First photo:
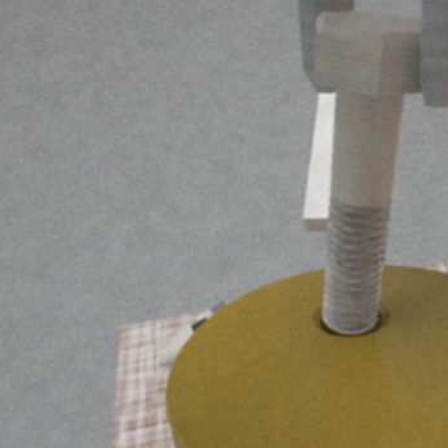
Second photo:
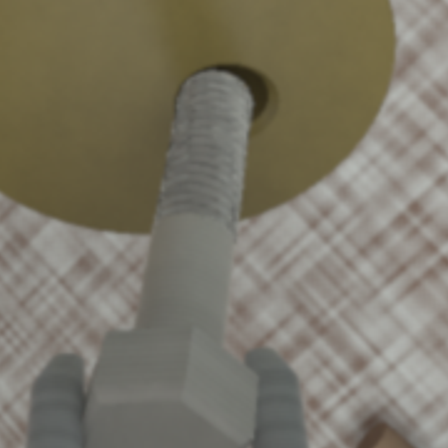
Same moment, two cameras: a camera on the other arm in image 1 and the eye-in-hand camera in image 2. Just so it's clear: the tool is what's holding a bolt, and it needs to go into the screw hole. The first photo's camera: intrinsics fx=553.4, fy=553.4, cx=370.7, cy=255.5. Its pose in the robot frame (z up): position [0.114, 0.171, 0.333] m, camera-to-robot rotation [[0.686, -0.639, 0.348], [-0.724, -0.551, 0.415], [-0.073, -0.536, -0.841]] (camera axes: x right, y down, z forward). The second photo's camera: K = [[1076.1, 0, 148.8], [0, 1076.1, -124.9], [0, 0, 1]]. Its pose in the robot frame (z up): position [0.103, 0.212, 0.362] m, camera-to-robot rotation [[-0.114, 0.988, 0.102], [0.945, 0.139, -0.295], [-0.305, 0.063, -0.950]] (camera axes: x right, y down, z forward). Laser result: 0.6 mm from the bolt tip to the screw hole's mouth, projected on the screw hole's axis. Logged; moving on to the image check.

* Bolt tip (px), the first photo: (349, 317)
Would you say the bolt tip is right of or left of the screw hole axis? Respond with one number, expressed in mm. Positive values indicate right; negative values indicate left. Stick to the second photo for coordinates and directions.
-0.8
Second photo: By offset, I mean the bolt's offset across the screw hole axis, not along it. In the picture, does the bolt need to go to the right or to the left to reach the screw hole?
It needs to go to the right.
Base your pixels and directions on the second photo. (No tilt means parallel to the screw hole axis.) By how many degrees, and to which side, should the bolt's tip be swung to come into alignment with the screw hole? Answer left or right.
9.8 degrees, left
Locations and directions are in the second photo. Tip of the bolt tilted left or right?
Right
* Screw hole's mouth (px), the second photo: (226, 104)
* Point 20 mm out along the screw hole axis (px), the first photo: (341, 135)
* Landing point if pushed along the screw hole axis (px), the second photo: (215, 92)
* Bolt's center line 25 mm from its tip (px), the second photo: (172, 371)
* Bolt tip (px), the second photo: (215, 98)
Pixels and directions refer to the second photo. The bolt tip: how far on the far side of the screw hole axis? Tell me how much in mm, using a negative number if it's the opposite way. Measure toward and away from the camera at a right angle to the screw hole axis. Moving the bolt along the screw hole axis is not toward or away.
-1.3
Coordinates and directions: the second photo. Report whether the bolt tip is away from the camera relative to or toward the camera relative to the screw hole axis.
Toward
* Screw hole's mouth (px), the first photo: (351, 315)
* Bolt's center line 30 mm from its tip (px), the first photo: (376, 21)
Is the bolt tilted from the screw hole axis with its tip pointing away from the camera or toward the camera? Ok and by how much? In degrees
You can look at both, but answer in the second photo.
Away, 1.7°
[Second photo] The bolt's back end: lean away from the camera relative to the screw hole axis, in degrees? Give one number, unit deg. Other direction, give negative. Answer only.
-1.7
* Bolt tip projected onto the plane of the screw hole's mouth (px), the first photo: (350, 322)
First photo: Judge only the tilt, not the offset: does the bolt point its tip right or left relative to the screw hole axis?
Left
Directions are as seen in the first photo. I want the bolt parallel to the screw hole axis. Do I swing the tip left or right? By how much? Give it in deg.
Right, 6.5°
